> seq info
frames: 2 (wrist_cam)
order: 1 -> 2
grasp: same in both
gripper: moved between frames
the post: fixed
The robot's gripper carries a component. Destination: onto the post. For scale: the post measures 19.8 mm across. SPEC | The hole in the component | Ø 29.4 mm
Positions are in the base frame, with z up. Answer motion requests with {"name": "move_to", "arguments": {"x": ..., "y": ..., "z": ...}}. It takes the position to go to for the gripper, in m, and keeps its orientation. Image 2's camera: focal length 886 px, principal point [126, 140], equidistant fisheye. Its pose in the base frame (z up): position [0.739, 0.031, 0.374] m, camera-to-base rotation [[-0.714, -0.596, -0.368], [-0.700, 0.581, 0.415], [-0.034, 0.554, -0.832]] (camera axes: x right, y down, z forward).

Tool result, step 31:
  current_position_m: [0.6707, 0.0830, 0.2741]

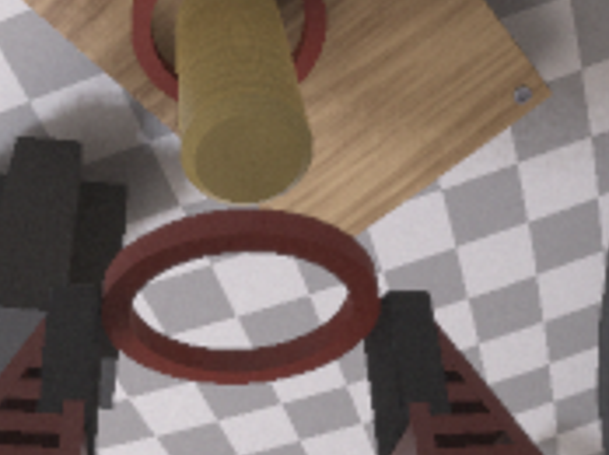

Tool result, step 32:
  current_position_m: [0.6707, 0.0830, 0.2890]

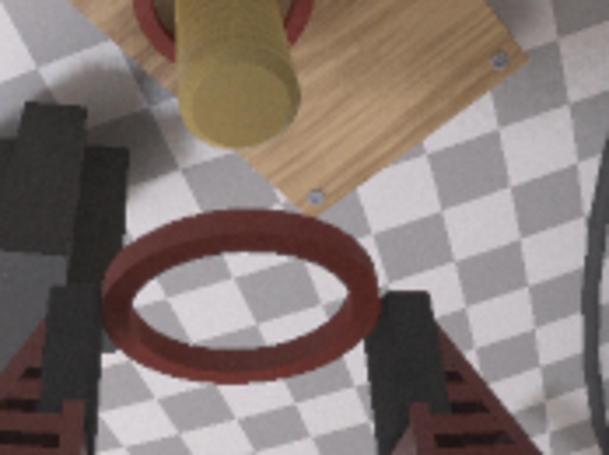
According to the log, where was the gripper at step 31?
[0.6707, 0.0830, 0.2741]
